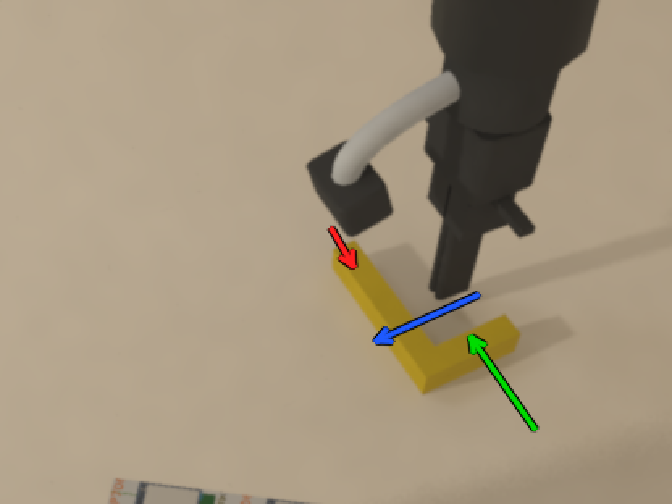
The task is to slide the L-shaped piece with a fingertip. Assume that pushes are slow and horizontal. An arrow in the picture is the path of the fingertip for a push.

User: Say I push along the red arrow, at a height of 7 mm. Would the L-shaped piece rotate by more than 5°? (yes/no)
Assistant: no
